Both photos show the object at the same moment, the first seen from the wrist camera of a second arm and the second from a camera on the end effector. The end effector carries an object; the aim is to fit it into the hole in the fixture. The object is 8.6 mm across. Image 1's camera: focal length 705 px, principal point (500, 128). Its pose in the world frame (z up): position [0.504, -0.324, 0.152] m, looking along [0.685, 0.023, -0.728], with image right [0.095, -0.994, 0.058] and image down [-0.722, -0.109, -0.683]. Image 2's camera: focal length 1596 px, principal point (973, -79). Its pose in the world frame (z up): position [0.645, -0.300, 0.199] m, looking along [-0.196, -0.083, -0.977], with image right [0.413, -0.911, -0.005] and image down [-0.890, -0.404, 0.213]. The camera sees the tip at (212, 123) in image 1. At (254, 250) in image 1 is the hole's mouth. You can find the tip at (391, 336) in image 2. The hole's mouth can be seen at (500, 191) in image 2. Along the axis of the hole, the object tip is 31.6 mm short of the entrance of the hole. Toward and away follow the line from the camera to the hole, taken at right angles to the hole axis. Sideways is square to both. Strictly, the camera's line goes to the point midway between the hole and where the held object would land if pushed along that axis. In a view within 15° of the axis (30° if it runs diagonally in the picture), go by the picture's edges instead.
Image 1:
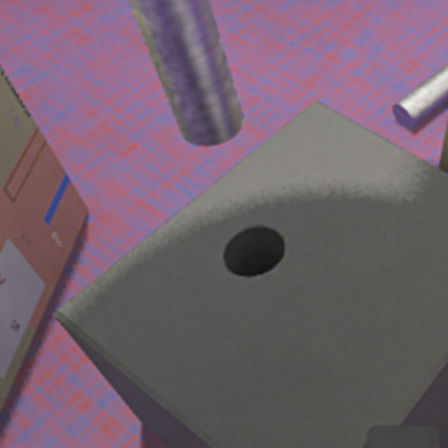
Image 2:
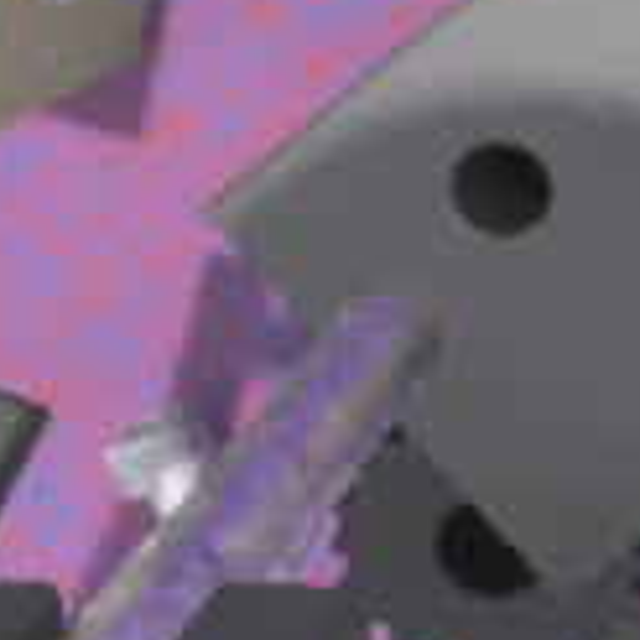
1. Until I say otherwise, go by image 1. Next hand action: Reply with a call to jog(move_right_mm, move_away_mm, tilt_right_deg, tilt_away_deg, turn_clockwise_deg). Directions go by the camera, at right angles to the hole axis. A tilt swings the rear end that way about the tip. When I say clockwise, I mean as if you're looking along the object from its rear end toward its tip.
jog(-0.4, 0.1, 0, 0, 0)
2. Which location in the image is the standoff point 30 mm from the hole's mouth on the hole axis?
(212, 132)
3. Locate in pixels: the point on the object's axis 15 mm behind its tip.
(184, 41)
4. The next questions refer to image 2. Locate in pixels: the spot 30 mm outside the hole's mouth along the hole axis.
(394, 326)
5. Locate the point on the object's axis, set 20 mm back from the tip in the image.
(289, 468)
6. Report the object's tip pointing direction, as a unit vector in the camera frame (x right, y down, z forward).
[0.00, -0.21, 0.98]
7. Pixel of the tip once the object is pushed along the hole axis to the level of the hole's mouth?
(503, 191)
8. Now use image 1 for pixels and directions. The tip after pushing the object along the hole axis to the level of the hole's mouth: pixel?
(256, 249)
